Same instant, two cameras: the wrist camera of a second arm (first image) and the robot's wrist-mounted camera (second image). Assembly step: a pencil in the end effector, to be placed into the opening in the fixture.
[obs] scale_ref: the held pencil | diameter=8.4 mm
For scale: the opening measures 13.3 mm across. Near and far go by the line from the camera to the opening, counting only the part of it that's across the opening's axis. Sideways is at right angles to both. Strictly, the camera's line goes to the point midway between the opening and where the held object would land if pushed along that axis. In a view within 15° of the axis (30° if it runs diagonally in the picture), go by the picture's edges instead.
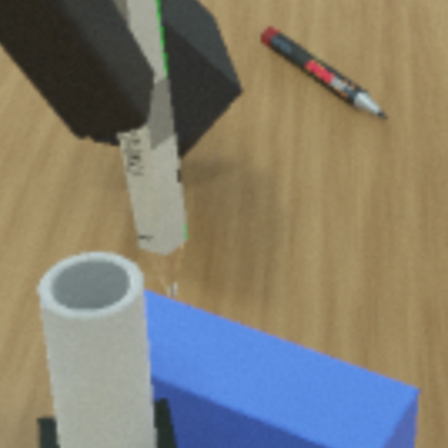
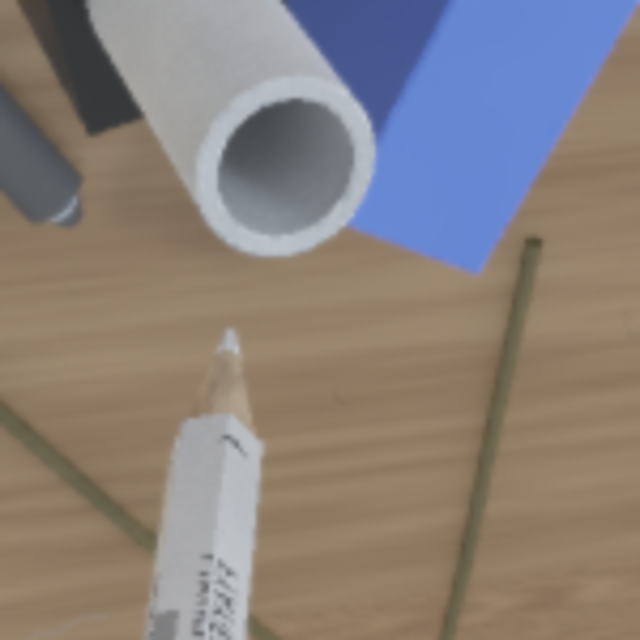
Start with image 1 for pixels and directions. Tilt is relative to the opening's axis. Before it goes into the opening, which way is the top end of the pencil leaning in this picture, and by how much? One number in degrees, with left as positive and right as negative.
4°
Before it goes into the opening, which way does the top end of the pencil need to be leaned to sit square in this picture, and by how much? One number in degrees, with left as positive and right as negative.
-4°
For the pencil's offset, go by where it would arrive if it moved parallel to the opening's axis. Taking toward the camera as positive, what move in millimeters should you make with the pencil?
-8.6 mm
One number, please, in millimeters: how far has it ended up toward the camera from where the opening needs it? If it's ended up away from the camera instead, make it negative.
+8.6 mm
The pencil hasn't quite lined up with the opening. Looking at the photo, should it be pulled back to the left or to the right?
It should be pulled back to the left.
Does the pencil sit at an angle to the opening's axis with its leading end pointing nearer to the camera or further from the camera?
further
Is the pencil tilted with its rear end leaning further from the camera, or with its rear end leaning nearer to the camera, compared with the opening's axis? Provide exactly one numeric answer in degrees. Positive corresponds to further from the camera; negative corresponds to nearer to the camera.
-20
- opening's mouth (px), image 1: [91, 283]
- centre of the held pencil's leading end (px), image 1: [171, 295]
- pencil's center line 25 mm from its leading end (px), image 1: [158, 210]
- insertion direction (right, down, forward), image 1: [0.01, 0.86, 0.50]
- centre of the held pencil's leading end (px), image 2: [230, 332]
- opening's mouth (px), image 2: [287, 171]
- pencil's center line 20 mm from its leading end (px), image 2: [215, 455]
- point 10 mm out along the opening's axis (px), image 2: [322, 224]
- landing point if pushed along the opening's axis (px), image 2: [222, 318]
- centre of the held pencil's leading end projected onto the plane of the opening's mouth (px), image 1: [172, 308]
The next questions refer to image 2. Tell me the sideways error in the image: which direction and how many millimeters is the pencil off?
Left, 12.4 mm
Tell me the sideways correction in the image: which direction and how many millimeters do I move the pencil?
Right, 12.4 mm
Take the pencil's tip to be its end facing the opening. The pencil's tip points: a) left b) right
b
